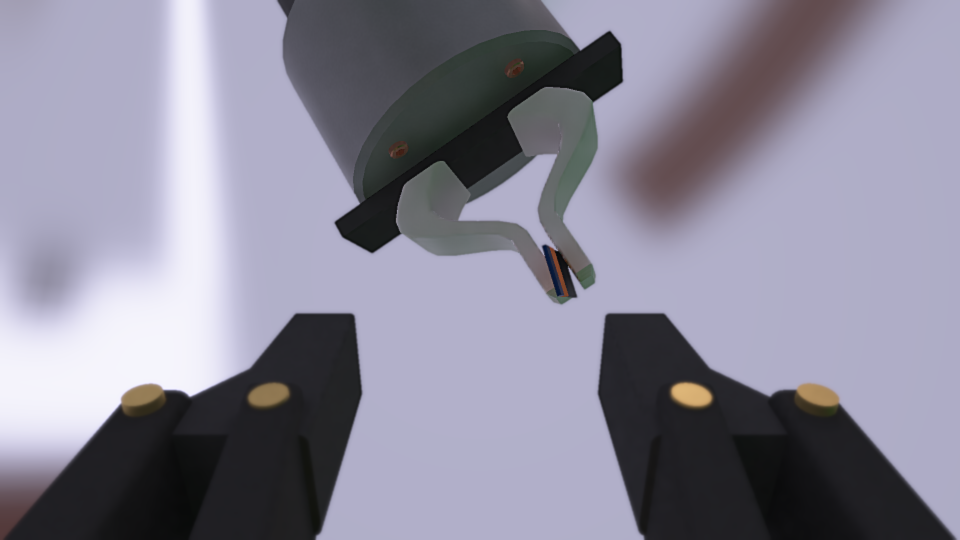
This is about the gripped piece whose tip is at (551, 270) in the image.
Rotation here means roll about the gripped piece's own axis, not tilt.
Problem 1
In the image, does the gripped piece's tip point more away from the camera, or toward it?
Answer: Toward
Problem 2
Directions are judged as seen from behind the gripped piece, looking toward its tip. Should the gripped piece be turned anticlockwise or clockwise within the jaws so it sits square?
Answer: Clockwise
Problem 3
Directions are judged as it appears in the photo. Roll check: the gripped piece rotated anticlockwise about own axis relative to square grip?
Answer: No
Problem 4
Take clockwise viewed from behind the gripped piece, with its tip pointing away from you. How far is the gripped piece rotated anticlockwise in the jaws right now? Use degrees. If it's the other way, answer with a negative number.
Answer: 16
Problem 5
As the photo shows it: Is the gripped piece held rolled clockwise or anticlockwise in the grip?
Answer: Clockwise
